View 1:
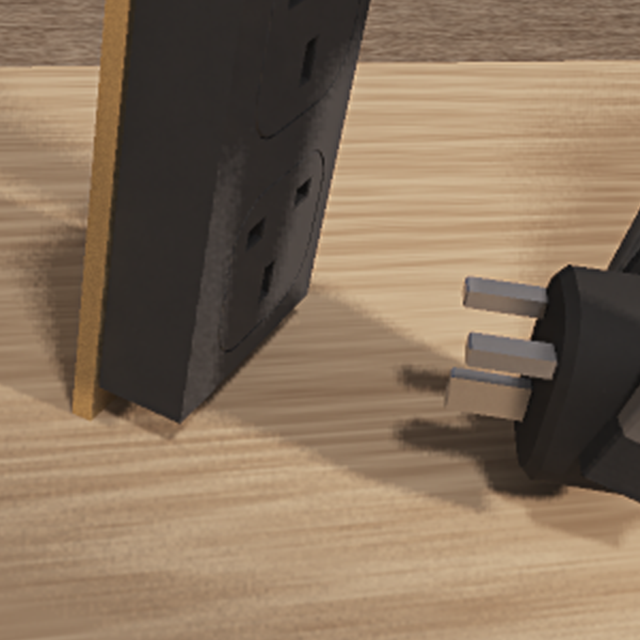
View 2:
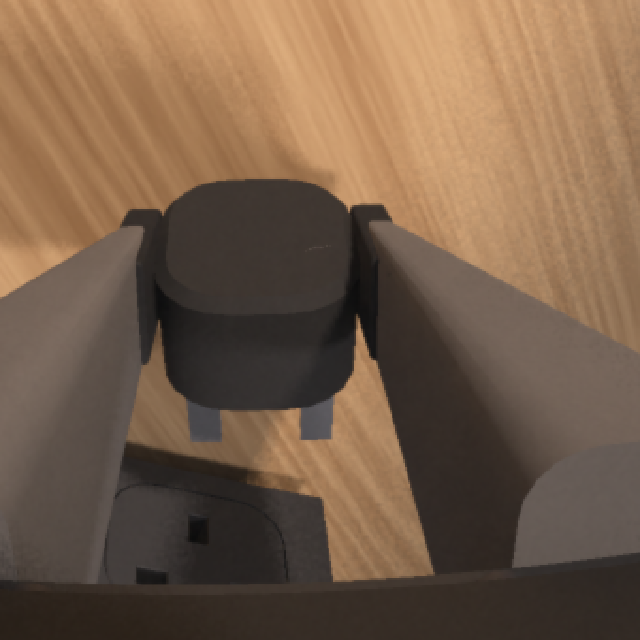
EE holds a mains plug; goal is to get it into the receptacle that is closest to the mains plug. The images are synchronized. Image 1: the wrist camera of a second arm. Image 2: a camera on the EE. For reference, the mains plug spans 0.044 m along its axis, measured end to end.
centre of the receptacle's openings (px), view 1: (272, 251)
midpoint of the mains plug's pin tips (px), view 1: (455, 357)
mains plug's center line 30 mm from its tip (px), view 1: (605, 381)
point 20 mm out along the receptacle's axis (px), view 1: (358, 284)
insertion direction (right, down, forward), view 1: [-0.84, -0.39, 0.38]
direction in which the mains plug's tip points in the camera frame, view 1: [-0.98, -0.16, 0.13]
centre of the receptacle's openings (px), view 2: (198, 553)
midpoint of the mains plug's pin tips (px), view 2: (260, 403)
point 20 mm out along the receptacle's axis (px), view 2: (225, 501)
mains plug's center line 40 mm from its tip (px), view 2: (256, 249)
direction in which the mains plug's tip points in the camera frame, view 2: [0.00, 0.86, 0.51]
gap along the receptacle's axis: 43.5 mm
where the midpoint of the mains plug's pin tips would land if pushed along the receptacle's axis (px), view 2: (198, 527)
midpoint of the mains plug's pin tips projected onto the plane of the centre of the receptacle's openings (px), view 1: (266, 282)

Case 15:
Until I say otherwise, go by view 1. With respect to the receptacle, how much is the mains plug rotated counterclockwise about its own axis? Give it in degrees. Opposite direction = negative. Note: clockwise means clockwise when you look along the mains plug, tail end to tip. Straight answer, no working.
-2

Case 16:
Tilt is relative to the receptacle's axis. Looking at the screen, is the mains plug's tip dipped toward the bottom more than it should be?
Yes

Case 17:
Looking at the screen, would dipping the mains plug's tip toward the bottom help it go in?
No

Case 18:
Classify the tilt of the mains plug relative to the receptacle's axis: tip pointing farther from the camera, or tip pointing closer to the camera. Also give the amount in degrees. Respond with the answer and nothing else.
closer, 17°

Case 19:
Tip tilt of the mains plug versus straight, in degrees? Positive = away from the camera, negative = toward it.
-17°

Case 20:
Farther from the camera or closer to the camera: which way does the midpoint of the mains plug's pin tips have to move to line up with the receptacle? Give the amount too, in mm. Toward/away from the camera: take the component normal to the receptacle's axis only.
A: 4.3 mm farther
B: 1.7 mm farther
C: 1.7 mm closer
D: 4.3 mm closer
D

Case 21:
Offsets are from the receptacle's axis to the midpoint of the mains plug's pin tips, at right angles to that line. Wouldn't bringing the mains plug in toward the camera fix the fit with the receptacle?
Yes

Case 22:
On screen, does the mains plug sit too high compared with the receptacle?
No

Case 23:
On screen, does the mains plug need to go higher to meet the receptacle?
Yes

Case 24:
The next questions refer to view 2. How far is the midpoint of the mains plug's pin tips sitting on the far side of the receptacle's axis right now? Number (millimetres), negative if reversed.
7.4

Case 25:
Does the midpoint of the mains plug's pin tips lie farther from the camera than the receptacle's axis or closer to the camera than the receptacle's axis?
farther
